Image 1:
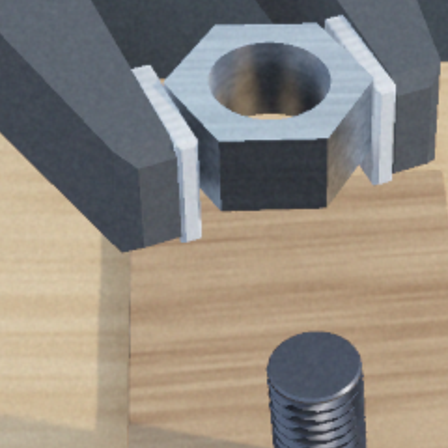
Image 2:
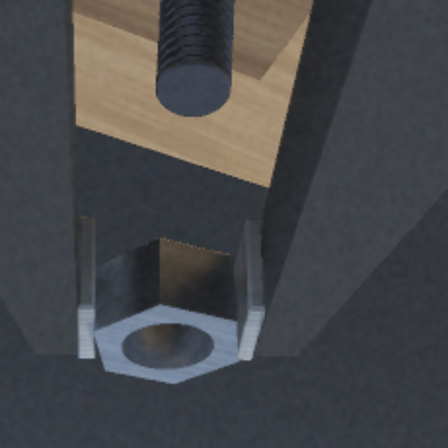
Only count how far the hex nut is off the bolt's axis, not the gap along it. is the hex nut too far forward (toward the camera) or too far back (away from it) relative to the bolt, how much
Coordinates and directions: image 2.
too far forward, 2.1 mm
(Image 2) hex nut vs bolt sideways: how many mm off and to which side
2.5 mm, left
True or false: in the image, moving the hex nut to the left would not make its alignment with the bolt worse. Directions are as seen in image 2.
False
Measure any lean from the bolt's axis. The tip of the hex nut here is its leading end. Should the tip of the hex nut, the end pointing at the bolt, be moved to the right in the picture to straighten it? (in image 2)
Yes
